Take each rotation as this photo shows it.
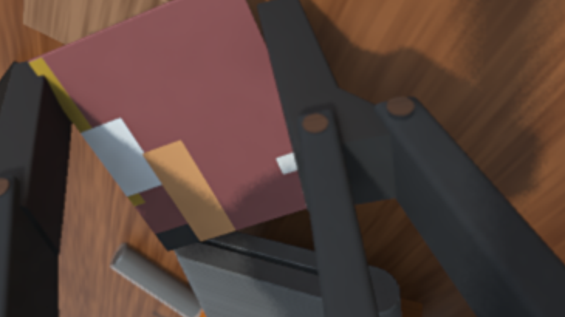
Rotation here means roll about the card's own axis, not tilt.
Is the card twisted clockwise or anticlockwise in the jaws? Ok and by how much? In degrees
Anticlockwise, 3°
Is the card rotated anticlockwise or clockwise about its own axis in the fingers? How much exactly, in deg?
Anticlockwise, 3°
